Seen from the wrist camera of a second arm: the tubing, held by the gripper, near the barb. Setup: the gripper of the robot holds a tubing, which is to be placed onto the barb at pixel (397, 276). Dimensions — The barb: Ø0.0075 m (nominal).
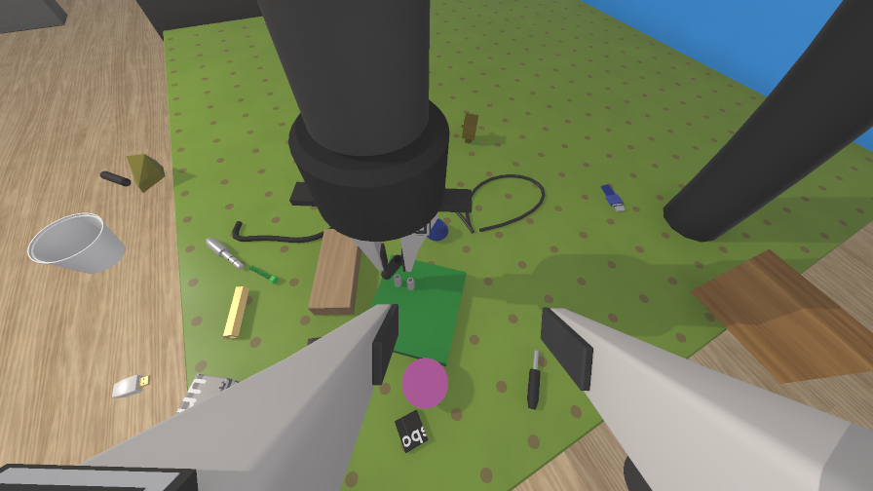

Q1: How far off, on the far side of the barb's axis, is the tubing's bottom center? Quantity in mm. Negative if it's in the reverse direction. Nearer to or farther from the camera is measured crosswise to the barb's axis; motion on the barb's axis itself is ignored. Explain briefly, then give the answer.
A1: Bottom at (386, 274), barb at (397, 276)
Gap along the axis ≈ 2.2 mm
Pushed straight on, it lands at (386, 275)
Its miss has a component of 3.5 px away from the camera
Scale that way ≈ 0.91 px/mm
Offset = 3.5 / 0.91 = 3.8 mm
Answer: +3.8
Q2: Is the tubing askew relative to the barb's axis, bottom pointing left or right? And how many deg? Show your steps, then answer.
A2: Bottom at (386, 274)
30 mm back along its center line: (396, 262)
If it were straight, that would be at (382, 259)
The difference has a component of 13.0 px right
At about 1.14 px/mm, that's 13.0 / 1.14 = 11.4 mm
Its upper end leans asin(11.4 / 30) = 22° that way, so its bottom points left
Answer: 22 degrees left
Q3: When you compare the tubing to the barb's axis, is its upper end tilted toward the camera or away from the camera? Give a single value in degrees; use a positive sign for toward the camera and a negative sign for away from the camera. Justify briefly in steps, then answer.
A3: Bottom at (386, 274)
30 mm back along its center line: (396, 262)
If it were straight, that would be at (382, 259)
The difference has a component of 4.5 px toward the camera
At about 0.97 px/mm, that's 4.5 / 0.97 = 4.6 mm
Its upper end leans asin(4.6 / 30) = 9° that way, so its bottom points away from the camera
Answer: +9
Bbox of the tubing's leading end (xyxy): [381, 269, 391, 279]
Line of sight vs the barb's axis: 27 degrees
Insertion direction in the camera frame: [-0.03, 0.54, 0.84]
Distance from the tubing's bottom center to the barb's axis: 10.6 mm
